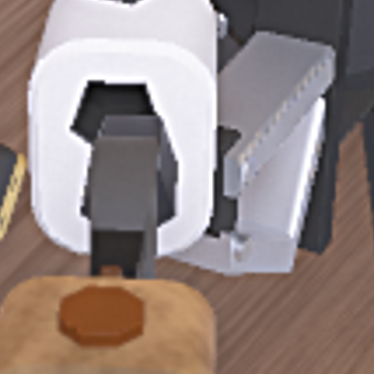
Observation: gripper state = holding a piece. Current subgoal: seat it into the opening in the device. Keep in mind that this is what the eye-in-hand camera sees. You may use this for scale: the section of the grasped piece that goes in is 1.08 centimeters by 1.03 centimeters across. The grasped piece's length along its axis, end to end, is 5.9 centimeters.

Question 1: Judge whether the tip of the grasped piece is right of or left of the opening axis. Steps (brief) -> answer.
Tip at (134, 148), opening at (116, 118)
Gap along the axis ≈ 9.3 mm
Pushed straight in, it lands at (137, 114)
Its miss has a component of 20.8 px right
Scale that way ≈ 7.88 px/mm
Offset = 20.8 / 7.88 = 2.6 mm
Final answer: right

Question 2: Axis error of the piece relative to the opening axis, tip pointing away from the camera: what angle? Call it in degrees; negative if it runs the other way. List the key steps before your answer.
If it were straight, the piece would be seen about 27° from end-on
It's seen about 27° from end-on
Its tail end leans 27 - 27 = 0°
Final answer: 0

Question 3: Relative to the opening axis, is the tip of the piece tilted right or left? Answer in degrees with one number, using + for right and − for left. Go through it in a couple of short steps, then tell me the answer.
Tip at (134, 148)
30 mm back along its center line: (118, 282)
If it were straight, that would be at (118, 282)
The difference has a component of 0.0 px left
At about 9.83 px/mm, that's 0.0 / 9.83 = 0.0 mm
Its tail end leans asin(0.0 / 30) = 0° that way
Final answer: 0
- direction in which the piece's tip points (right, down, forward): [0.04, -0.48, 0.88]
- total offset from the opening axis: 2.8 mm
